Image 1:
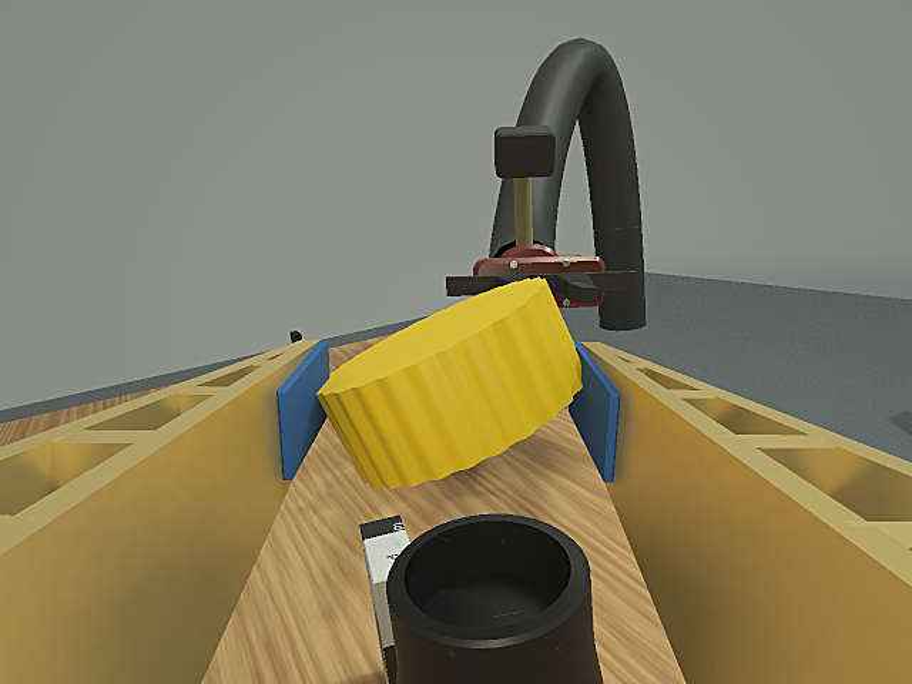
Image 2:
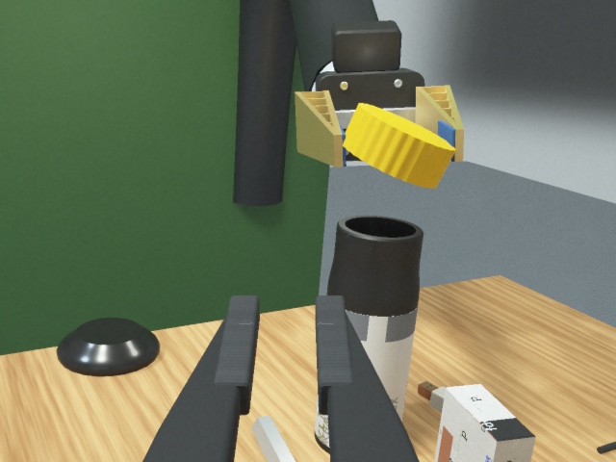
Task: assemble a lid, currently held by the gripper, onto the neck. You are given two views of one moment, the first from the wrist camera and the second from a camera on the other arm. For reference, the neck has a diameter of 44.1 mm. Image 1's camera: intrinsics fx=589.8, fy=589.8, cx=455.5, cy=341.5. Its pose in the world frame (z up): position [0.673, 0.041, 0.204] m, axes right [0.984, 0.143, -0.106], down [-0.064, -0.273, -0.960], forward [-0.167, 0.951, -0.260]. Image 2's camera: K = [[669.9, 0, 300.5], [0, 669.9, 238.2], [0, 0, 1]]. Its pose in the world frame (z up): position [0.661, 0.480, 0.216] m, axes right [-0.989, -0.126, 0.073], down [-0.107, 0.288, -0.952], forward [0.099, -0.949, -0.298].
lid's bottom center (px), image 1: (470, 416)
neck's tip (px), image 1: (486, 567)
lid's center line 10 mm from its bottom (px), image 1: (450, 375)
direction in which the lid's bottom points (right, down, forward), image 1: [0.43, 0.89, 0.18]
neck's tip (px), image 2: (380, 226)
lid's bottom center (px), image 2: (388, 163)
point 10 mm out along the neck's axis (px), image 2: (382, 207)
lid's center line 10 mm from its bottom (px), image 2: (398, 144)
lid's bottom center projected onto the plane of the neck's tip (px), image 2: (381, 229)
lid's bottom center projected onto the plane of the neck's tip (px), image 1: (485, 554)

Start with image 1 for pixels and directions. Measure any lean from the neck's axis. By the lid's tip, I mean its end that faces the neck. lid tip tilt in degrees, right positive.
19

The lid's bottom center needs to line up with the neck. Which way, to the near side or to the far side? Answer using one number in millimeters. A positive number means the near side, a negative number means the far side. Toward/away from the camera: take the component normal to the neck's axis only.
4.4

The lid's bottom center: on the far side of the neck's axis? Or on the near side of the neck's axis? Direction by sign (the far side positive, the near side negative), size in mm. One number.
4.4

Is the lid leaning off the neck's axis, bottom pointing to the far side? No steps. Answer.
no

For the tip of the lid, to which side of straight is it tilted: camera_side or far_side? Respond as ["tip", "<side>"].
["tip", "camera_side"]

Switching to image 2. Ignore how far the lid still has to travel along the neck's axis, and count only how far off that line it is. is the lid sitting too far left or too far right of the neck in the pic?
too far right

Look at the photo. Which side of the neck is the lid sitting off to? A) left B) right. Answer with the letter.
B

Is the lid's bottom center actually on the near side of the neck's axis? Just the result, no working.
yes

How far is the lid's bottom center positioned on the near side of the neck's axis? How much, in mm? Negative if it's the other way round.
4.3
